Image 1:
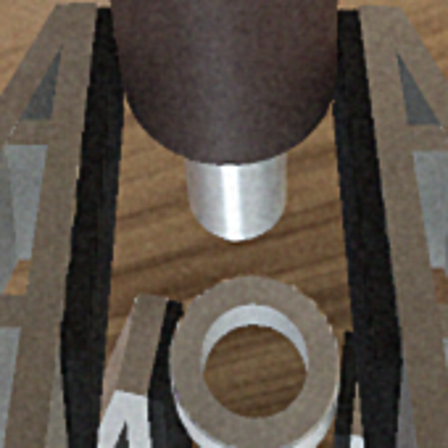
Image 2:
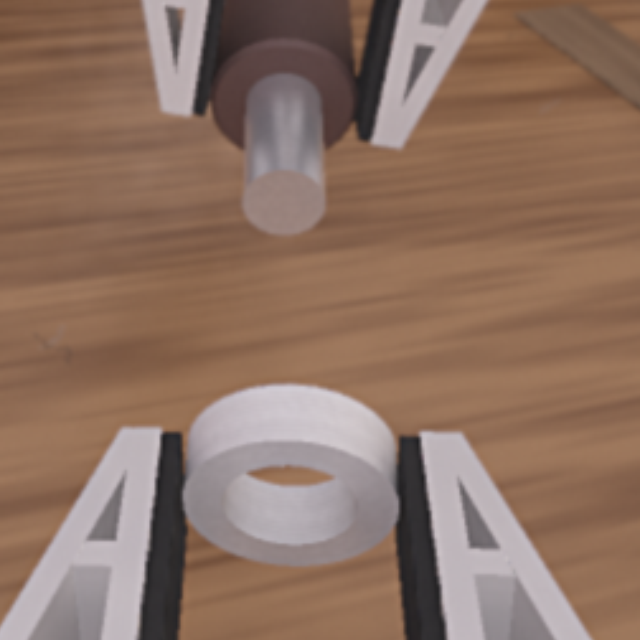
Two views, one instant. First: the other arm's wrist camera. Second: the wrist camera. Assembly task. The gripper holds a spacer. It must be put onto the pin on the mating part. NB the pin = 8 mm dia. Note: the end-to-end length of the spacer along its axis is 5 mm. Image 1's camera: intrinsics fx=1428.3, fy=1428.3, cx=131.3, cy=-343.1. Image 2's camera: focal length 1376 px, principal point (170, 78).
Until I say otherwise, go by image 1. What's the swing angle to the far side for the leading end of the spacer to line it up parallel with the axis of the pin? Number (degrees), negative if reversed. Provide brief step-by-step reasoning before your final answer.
Leading end at (254, 360)
10 mm back along its center line: (256, 395)
If it were straight, that would be at (257, 406)
The difference has a component of 10.7 px to the far side
At about 10.46 px/mm, that's 10.7 / 10.46 = 1.0 mm
Its tail end leans asin(1.0 / 10) = 6° that way, so its leading end points to the near side
So: 6
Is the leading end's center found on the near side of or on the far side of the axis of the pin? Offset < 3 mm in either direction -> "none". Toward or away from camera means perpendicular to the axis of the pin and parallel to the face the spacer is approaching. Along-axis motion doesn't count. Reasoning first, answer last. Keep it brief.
Image 1: leading end at (254, 360), pin at (237, 192)
Image 2: leading end at (291, 448), pin at (284, 203)
Let g be the gap along the axis, d the offset away from image 1's camera, and s the offset to the right in image 1
s ≈ 0.5 mm
In image 1 it looks 14.9 mm out along the axis: 0.5 g - 0.87 d = 14.9
In image 2 it looks 19.0 mm out along the axis: 0.62 g + 0.77 d + 0.16 s = 19.0
Solving: g = 30.2 mm, d = 0.2 mm
So: none
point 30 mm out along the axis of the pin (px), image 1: (248, 361)
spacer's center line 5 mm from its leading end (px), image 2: (289, 504)
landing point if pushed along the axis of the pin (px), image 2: (289, 205)
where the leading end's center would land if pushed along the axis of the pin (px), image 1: (243, 190)
